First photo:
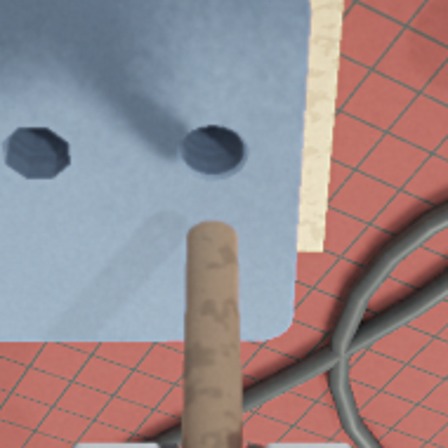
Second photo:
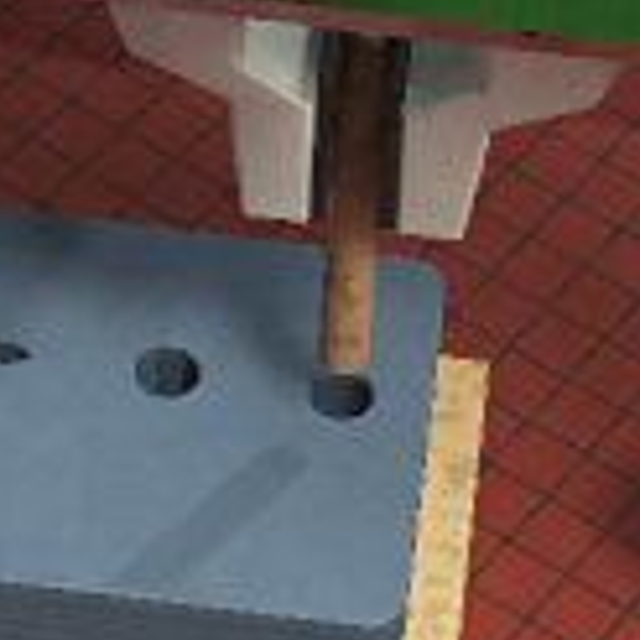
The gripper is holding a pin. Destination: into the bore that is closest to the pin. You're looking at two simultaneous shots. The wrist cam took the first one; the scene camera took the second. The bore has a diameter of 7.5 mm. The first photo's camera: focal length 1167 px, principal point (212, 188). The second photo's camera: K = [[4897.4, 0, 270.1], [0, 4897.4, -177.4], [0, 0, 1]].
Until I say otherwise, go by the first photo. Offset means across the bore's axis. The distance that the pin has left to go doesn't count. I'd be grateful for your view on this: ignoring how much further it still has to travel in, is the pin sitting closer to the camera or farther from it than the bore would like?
farther

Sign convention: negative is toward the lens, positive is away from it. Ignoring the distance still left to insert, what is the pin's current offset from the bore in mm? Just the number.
3.7

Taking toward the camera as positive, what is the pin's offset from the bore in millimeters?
-3.7 mm
